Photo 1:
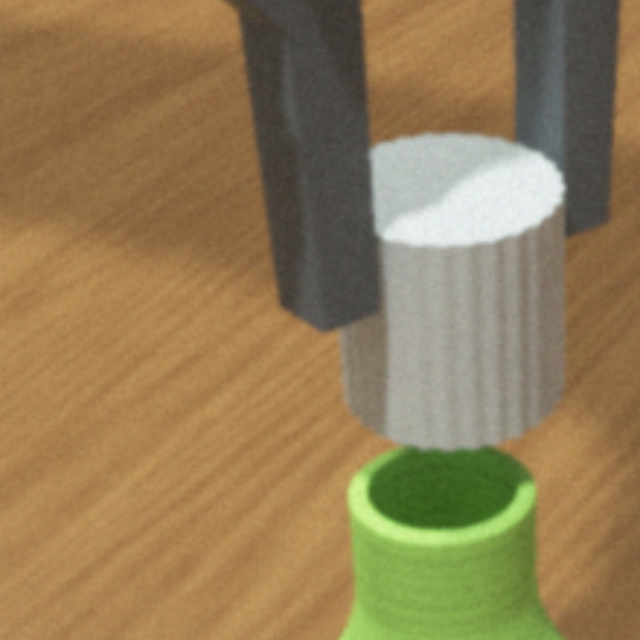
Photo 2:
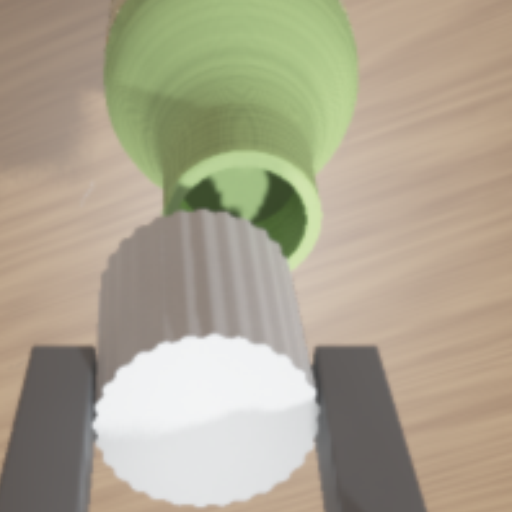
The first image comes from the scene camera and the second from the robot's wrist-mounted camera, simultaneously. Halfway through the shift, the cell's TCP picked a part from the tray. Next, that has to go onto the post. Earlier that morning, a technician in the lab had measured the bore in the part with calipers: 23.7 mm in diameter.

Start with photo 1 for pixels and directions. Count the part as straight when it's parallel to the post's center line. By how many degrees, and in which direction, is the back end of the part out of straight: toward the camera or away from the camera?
3°, toward the camera
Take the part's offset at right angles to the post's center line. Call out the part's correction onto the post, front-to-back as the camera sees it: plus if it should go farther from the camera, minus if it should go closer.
-8.4 mm
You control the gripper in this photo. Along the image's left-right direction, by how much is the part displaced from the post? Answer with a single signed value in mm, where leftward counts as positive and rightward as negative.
-1.9 mm
